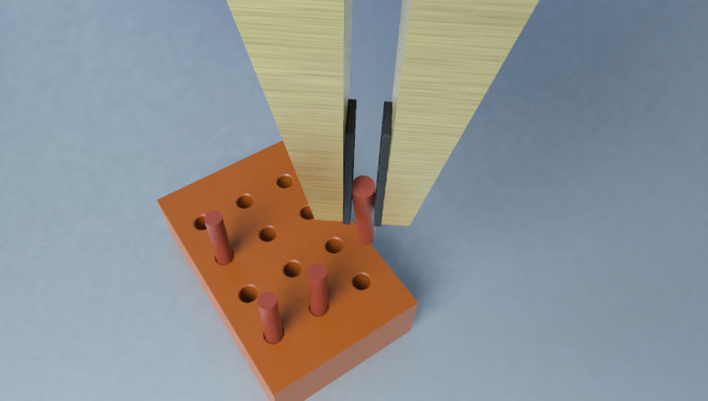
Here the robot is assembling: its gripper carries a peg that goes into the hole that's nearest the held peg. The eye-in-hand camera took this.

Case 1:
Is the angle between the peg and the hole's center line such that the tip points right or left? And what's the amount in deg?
right, 2 degrees
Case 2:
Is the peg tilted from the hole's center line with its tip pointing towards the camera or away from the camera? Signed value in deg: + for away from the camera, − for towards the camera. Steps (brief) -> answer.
Tip at [366, 235]
30 mm back along its center line: [364, 199]
If it were straight, that would be at [372, 161]
The difference has a component of 33.8 px towards the camera
At about 3.69 px/mm, that's 33.8 / 3.69 = 9.2 mm
Its back end leans asin(9.2 / 30) = 18° that way, so its tip points away from the camera
=> 18
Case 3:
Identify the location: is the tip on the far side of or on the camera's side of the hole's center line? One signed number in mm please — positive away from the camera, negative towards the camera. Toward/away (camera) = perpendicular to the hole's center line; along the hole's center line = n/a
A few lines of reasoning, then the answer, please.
Tip at [366, 235], hole at [361, 281]
Gap along the axis ≈ 21.6 mm
Pushed straight in, it lands at [363, 275]
Its miss has a component of 5.6 px away from the camera
Scale that way ≈ 3.09 px/mm
Offset = 5.6 / 3.09 = 1.8 mm
=> 1.8
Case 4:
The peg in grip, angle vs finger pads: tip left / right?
right
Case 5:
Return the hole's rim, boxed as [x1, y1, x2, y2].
[352, 273, 370, 289]
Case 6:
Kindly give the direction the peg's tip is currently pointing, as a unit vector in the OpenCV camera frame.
[0.04, 0.31, 0.95]
